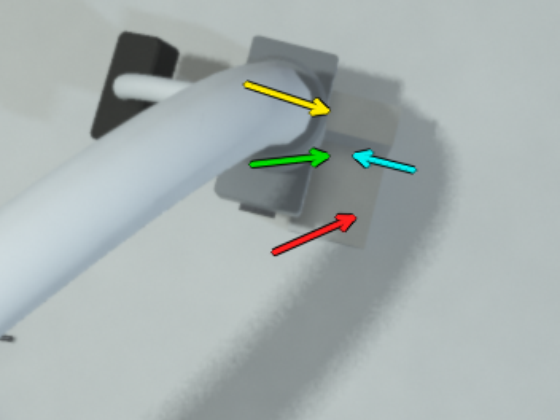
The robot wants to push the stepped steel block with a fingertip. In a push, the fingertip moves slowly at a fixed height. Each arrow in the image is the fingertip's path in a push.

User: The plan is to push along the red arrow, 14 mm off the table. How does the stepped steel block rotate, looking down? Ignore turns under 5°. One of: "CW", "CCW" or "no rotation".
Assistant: CCW
